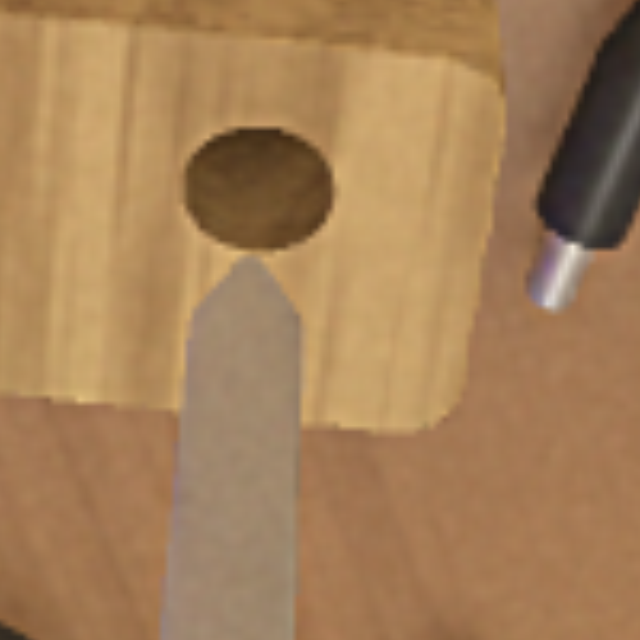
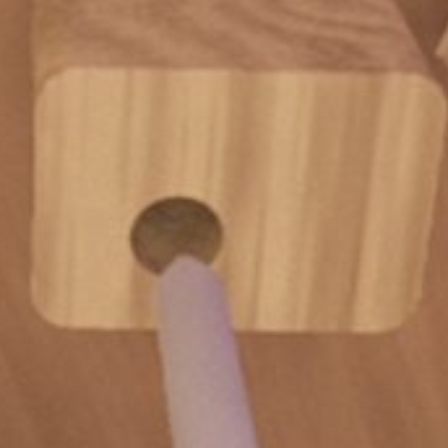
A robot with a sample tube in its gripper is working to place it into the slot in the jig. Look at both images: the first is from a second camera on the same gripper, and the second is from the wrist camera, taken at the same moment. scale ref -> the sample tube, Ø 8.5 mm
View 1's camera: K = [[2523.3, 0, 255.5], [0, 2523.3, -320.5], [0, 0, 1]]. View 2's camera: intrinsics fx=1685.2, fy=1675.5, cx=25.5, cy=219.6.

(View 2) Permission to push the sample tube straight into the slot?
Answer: Yes. It's lined up and straight, so guide it straight in.
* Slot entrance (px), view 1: (258, 190)
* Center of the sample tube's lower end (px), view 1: (250, 265)
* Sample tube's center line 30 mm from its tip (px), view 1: (232, 558)
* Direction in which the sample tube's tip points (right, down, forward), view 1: [0.04, -0.43, 0.90]
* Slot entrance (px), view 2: (176, 237)
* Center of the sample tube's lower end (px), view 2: (183, 261)
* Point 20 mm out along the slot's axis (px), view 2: (189, 318)
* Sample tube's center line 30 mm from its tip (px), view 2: (206, 396)
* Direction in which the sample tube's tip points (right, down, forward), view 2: [0.00, -0.47, 0.88]
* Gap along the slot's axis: 0.81 cm
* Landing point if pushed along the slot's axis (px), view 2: (178, 231)
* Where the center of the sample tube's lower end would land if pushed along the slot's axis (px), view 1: (254, 200)
